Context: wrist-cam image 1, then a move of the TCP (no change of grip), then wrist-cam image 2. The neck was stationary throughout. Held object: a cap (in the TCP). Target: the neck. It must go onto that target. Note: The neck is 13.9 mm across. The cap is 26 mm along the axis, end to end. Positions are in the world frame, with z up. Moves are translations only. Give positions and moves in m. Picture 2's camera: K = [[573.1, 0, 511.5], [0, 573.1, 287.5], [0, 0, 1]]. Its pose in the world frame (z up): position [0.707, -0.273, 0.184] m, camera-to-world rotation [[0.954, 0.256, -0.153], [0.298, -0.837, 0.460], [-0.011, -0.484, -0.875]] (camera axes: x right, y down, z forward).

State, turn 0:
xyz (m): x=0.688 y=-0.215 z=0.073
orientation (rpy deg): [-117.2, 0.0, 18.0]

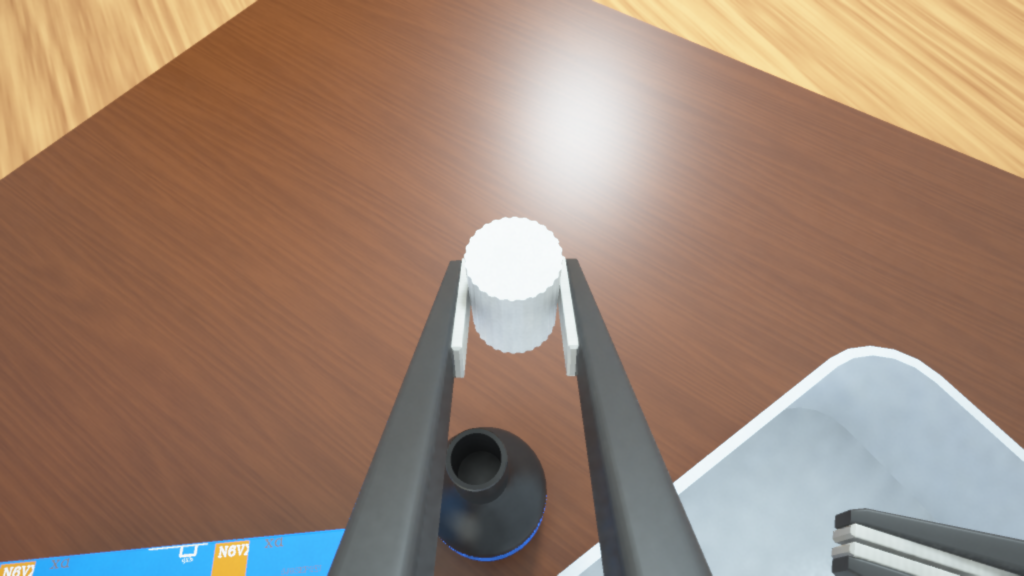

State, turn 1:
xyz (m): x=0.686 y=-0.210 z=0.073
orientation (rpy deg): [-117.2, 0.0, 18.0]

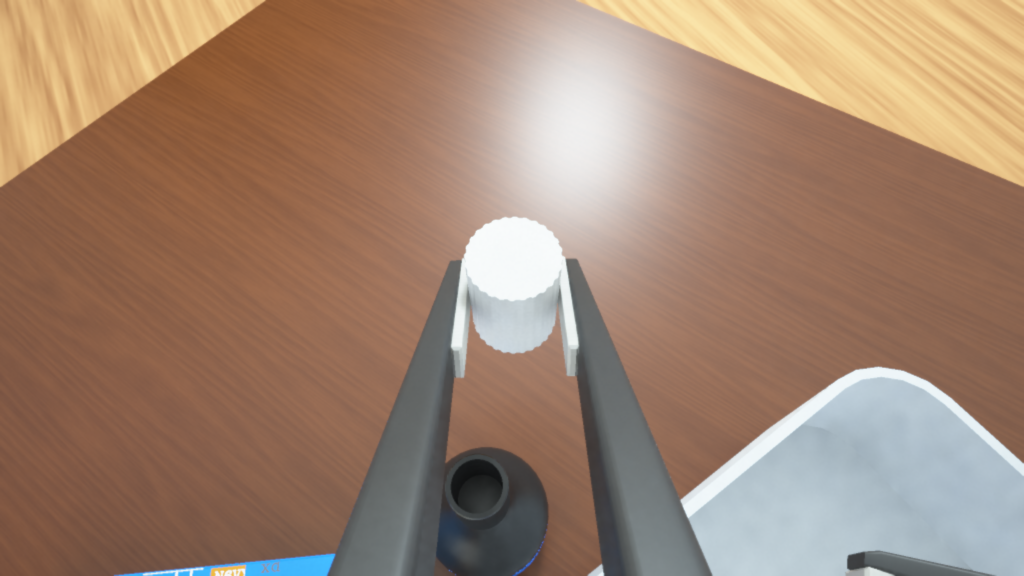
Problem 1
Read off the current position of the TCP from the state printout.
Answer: x=0.686 y=-0.210 z=0.073
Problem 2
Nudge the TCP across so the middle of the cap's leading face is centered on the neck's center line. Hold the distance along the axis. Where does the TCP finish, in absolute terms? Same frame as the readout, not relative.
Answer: x=0.689 y=-0.247 z=0.073
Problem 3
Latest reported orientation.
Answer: [-117.2, 0.0, 18.0]
